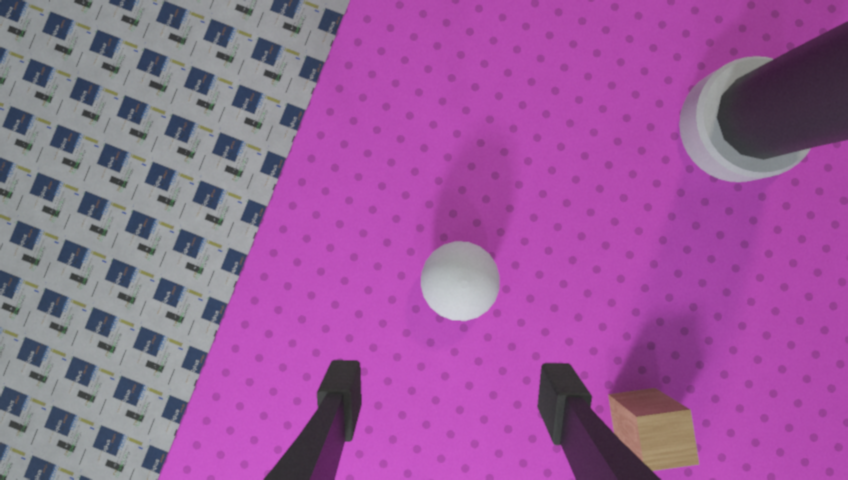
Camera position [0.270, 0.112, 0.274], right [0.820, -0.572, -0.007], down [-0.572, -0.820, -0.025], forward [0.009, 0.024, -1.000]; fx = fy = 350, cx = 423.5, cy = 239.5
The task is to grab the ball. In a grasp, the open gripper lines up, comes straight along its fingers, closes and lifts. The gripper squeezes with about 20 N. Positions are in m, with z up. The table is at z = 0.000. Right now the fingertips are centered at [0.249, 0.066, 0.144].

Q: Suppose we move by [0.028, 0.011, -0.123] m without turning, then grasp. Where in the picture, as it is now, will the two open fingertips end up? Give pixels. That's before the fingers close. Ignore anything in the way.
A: [416, 282] and [507, 283]

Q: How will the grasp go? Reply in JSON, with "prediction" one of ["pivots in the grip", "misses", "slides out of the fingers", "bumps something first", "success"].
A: {"prediction": "success"}
